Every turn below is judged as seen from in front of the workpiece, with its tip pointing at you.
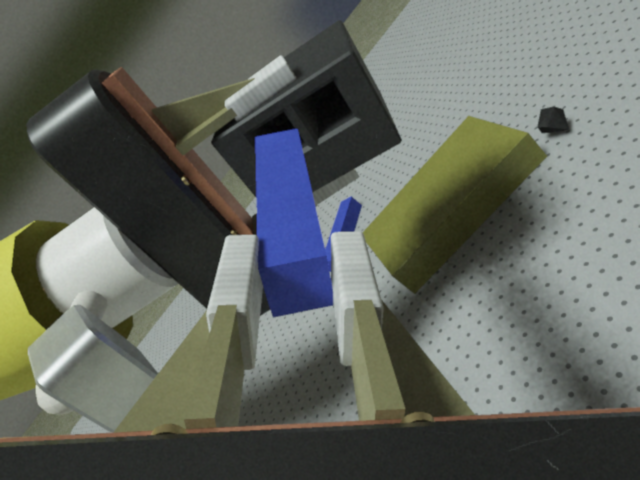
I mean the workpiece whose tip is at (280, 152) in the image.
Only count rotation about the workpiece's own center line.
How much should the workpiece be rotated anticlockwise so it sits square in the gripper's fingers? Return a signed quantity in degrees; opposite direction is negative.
+9
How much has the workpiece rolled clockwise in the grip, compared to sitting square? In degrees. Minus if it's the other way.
+9
